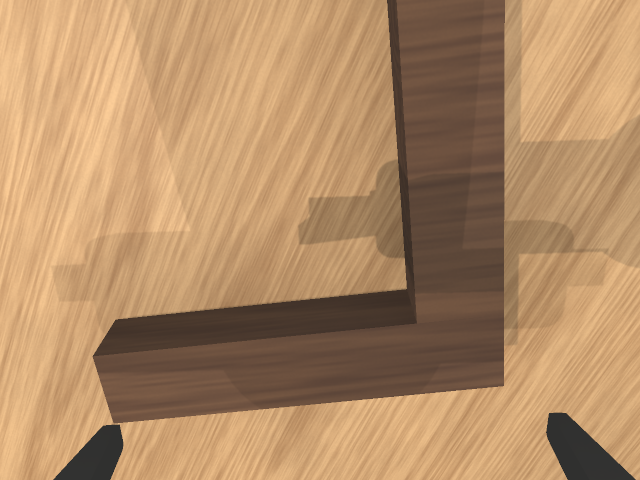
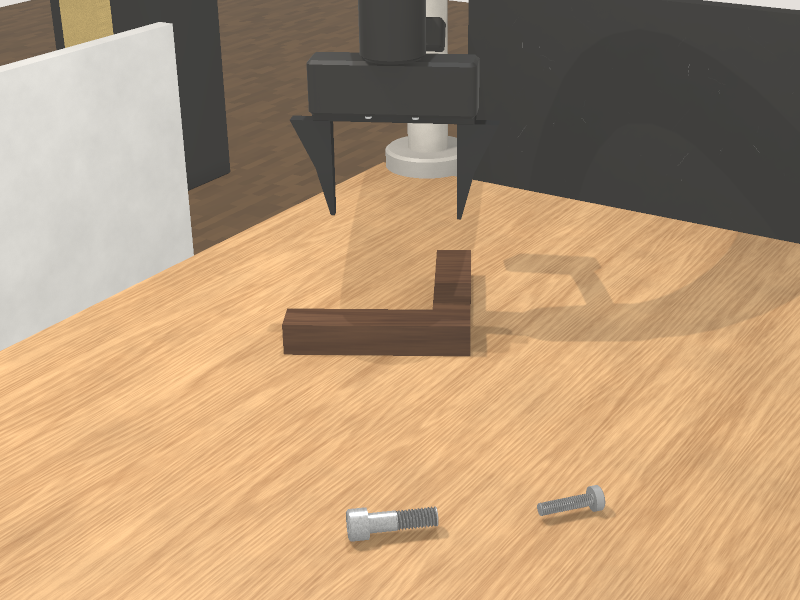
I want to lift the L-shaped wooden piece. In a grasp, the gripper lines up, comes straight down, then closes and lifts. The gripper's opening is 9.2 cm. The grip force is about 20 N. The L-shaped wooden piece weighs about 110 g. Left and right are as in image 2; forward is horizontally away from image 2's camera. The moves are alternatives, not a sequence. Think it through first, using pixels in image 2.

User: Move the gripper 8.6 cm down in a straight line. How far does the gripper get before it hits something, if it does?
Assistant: Path of the gripper's tip: (396, 216) to (398, 319)
Height above the table: 9.3 cm to 0.7 cm
After 6.9 cm, a finger hits the L-shaped wooden piece at (457, 301).
Answer: About 6.9 cm

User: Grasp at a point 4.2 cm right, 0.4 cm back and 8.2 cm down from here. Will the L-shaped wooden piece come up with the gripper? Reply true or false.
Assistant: Open fingertips: (393, 313) and (512, 319)
Their height above the table: 1.1 cm
Way in: clear.
The fingers overlap it by 1.4 cm from their tips.
Width at the pads: 2.8 cm
Once gripped, the pads press on it about 5° from head-on.
Weight: about 110 g
Center of mass: (413, 313), 3.0 cm horizontally from the middle of where it's gripped
The pads can hold that.
Answer: true
